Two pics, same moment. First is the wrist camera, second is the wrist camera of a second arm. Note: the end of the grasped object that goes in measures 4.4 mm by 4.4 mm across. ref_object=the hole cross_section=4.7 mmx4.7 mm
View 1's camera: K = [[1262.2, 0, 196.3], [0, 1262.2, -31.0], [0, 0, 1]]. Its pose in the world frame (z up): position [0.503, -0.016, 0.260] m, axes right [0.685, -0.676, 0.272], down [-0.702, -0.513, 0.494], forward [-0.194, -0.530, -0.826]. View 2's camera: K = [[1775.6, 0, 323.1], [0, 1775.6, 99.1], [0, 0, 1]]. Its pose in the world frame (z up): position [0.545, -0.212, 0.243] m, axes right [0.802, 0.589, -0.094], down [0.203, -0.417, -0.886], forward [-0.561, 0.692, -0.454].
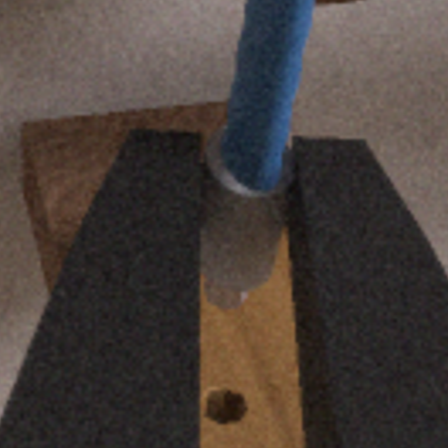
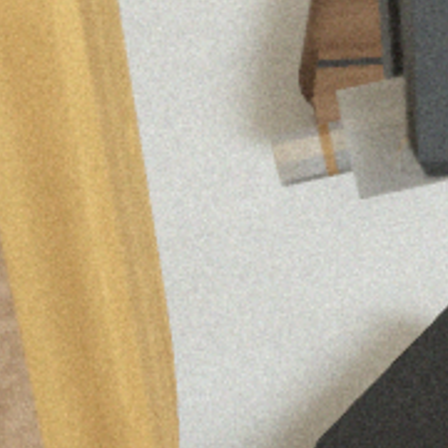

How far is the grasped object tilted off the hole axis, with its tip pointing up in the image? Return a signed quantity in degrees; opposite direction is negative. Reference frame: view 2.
-6
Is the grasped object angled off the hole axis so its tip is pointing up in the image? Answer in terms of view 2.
no
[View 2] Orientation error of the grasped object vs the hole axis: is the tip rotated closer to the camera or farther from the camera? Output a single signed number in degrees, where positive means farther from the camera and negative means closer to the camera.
3
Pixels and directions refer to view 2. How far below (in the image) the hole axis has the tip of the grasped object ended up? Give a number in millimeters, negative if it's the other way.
4
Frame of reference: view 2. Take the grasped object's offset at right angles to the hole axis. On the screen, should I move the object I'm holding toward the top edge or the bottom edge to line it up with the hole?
top
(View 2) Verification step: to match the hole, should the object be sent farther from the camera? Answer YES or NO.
NO
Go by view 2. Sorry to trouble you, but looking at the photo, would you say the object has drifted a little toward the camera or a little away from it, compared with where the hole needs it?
away
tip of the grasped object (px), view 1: (224, 293)
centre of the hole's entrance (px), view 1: (223, 405)
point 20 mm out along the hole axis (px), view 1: (241, 267)
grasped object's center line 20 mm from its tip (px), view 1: (250, 159)
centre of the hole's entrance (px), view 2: (130, 136)
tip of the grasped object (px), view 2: (276, 161)
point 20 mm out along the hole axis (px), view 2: (356, 109)
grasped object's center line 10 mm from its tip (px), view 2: (386, 137)
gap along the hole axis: 12 mm
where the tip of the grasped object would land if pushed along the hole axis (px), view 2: (137, 178)
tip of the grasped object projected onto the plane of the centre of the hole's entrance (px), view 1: (214, 376)
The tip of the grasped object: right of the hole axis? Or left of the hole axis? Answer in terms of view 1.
left
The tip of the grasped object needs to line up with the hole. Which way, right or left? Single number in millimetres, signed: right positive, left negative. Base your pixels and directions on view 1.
1
